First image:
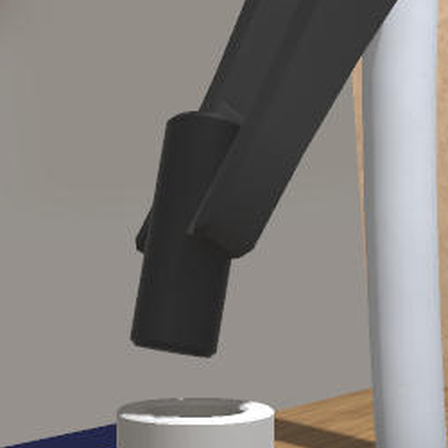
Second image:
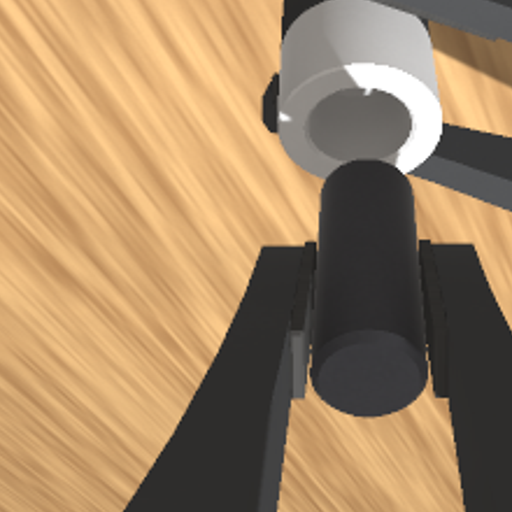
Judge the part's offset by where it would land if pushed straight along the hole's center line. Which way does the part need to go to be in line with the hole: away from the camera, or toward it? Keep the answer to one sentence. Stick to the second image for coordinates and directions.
It needs to go toward the camera.
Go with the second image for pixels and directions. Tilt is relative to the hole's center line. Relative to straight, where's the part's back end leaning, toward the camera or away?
It's leaning toward the camera.
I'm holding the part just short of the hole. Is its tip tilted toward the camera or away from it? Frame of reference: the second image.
Away from the camera.
